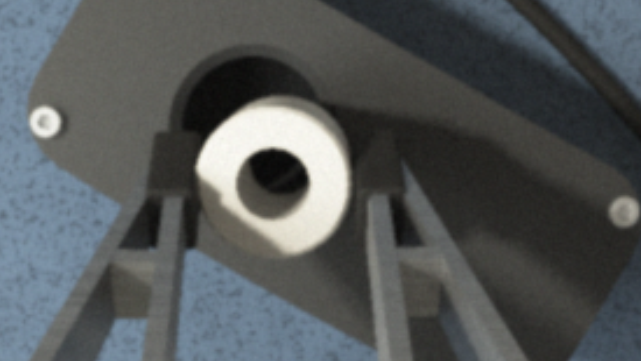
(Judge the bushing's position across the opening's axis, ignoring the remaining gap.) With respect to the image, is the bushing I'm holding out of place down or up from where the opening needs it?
down
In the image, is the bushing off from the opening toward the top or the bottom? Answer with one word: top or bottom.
bottom
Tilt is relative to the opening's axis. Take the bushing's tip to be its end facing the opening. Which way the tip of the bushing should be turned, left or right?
It should be turned to the left.
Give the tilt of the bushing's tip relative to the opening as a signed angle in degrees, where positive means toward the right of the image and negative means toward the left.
+3°
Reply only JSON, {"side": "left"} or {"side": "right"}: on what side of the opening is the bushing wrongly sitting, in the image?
{"side": "right"}
